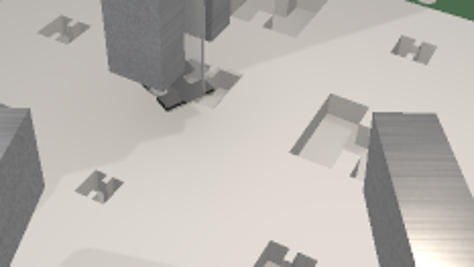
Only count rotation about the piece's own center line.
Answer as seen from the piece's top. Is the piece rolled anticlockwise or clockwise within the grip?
Clockwise

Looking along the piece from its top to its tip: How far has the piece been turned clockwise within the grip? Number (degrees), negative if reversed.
27

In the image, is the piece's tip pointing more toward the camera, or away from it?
Away

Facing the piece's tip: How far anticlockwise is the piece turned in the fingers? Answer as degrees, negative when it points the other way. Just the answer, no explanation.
27

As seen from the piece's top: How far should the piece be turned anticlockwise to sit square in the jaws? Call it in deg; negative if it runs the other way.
27
